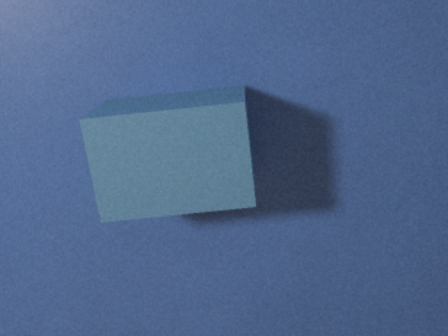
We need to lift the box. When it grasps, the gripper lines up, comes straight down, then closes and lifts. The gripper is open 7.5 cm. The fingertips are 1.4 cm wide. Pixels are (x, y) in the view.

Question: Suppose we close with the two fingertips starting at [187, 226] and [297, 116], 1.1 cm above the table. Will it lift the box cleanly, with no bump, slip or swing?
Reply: No.
